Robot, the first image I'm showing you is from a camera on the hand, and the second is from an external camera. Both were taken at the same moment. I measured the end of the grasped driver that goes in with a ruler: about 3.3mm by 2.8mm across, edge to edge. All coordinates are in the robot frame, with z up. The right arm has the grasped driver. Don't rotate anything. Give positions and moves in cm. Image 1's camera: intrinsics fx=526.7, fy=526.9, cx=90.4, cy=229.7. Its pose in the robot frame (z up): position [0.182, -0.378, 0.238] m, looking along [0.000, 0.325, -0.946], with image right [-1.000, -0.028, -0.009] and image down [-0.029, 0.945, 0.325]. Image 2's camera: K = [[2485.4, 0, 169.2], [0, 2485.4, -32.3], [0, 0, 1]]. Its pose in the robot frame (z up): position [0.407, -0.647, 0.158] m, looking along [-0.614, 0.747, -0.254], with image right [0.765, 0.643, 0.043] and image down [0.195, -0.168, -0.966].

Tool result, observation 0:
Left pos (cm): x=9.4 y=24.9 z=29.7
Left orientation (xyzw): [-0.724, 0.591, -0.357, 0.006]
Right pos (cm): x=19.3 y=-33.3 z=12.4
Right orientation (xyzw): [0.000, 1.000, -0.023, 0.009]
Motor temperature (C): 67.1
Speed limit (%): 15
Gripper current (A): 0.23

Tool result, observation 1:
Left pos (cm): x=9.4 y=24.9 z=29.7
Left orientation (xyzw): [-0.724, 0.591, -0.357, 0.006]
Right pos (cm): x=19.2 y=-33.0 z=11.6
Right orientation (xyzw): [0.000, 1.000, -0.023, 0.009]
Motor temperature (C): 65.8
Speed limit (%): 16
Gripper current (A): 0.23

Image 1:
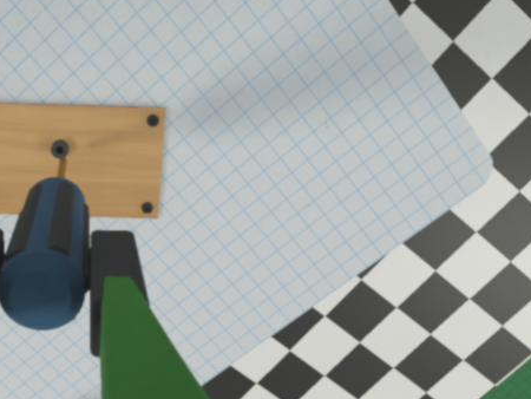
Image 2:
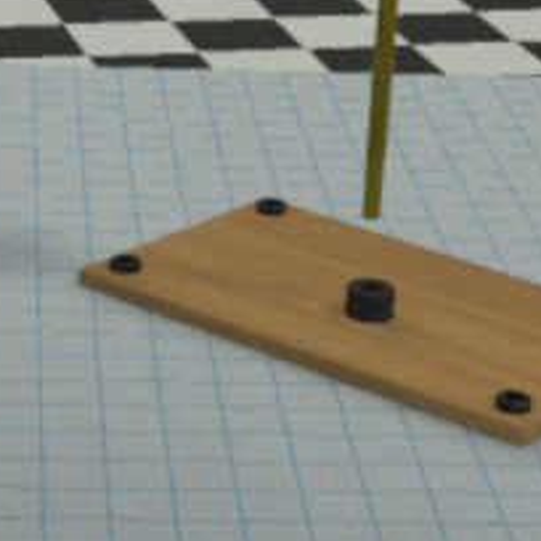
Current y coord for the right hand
-33.0

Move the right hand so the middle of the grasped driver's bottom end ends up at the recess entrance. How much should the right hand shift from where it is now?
x=0.2 y=-0.2 z=-1.1

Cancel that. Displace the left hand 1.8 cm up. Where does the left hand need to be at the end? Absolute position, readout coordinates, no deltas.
x=9.4 y=24.9 z=31.5
